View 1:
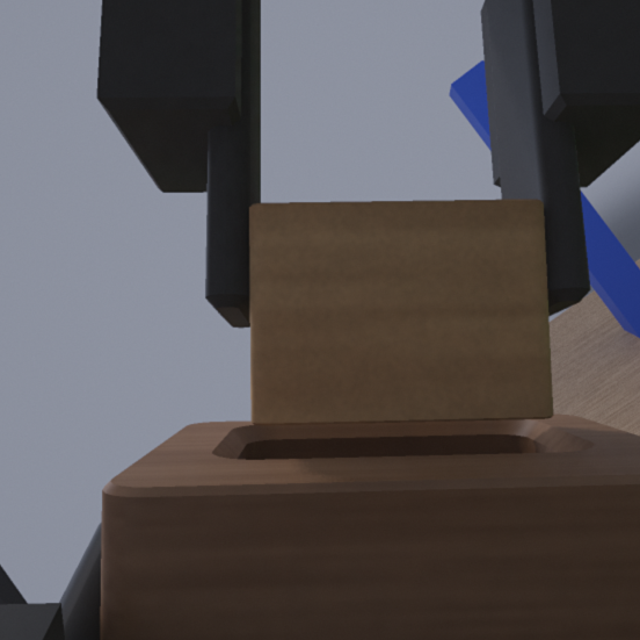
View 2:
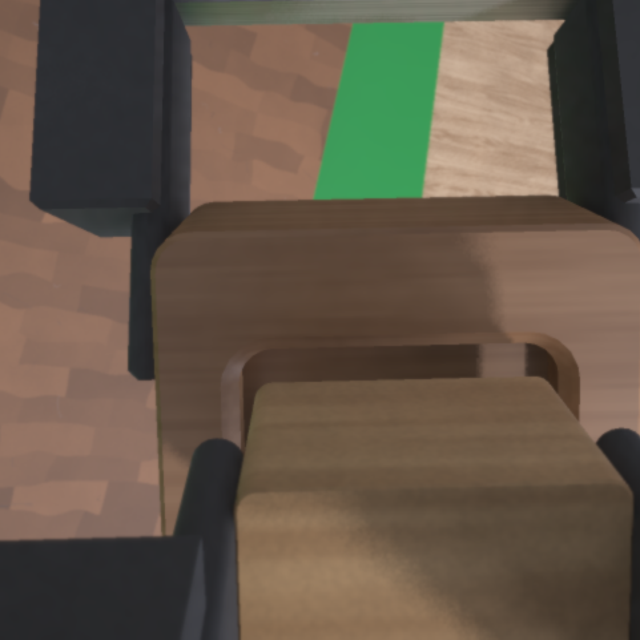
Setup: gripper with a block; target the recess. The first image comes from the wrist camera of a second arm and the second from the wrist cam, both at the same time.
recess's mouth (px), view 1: [395, 435]
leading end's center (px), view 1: [394, 412]
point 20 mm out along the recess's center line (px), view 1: [390, 274]
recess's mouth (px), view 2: [401, 455]
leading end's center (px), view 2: [404, 466]
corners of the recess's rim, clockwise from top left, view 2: [236, 355], [563, 347], [561, 552], [242, 561]
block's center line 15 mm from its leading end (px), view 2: [420, 538]
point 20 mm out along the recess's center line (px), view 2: [423, 551]
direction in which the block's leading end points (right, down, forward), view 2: [-0.02, -0.11, 0.99]
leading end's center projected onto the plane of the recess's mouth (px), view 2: [401, 455]
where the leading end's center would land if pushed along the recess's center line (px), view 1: [395, 435]
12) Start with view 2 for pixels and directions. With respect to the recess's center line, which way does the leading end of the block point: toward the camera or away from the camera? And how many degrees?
0°
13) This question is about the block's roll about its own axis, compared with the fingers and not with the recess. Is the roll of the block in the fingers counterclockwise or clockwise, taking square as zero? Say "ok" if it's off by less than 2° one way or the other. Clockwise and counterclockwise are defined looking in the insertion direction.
ok
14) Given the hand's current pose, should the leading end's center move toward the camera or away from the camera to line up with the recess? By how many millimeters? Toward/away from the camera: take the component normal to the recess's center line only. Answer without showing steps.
0.0 mm
